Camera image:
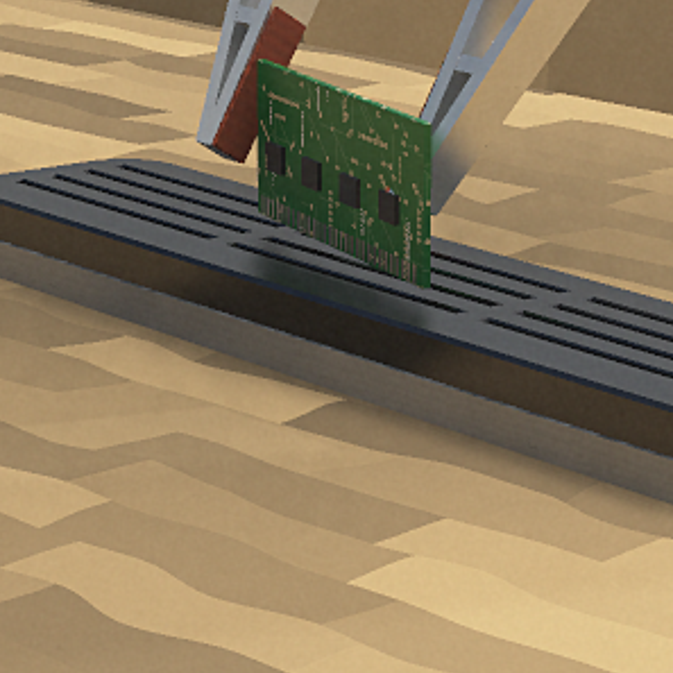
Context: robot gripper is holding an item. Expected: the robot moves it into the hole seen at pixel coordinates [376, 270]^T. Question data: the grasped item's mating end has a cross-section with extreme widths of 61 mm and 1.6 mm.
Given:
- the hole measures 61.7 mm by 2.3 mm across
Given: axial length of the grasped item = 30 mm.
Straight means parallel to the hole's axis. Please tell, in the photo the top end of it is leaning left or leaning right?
left

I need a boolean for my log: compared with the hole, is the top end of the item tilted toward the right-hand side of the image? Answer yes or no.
no

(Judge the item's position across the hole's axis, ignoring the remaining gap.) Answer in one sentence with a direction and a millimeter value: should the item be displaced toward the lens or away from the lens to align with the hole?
It should be displaced 3.8 mm toward the lens.

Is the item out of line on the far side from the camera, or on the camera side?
On the far side from the camera, 3.8 mm.

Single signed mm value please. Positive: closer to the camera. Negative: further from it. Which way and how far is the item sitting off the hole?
-3.8

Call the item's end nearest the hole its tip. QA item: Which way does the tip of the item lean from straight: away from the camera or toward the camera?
The tip leans 2.3° away from the camera.

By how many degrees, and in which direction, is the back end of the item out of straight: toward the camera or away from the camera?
2.3°, toward the camera

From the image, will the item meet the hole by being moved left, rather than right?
No

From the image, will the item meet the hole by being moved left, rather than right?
No

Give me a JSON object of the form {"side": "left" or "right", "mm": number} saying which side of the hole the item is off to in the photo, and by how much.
{"side": "left", "mm": 6.8}
